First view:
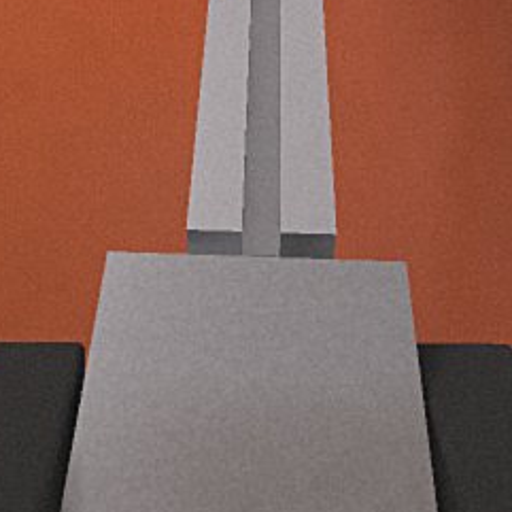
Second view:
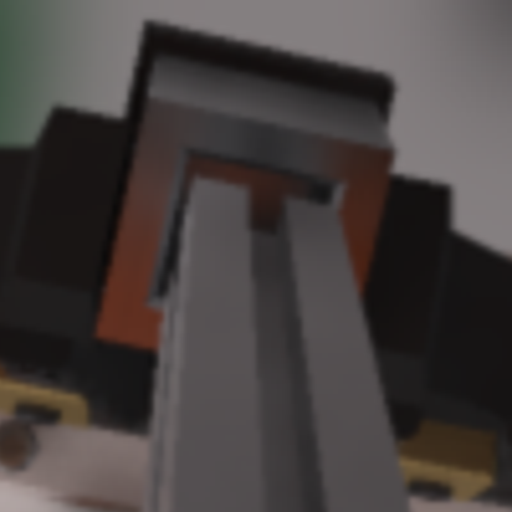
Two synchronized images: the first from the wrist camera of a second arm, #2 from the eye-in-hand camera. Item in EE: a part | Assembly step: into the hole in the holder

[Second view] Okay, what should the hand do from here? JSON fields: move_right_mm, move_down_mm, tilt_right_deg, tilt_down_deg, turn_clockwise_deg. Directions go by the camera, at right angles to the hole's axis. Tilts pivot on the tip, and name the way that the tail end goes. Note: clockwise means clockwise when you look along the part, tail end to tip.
{"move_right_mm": -0.3, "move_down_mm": -0.1, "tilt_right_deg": 0, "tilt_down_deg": 0, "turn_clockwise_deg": 0}
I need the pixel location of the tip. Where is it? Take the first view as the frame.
[259, 273]
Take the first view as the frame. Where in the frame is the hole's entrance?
[254, 333]
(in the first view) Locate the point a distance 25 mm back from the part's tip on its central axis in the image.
[264, 33]
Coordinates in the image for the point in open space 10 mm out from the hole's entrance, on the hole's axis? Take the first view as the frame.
[257, 208]
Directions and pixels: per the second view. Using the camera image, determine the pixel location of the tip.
[249, 261]
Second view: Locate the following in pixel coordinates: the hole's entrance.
[245, 244]
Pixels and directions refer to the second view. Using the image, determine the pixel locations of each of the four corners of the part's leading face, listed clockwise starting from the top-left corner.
[194, 176], [337, 207], [304, 344], [163, 315]
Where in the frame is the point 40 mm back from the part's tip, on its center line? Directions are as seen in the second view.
[259, 454]
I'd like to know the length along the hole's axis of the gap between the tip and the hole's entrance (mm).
4.4 mm
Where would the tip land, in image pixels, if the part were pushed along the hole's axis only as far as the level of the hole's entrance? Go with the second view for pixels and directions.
[249, 246]
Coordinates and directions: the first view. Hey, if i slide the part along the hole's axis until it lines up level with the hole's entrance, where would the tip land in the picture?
[258, 333]
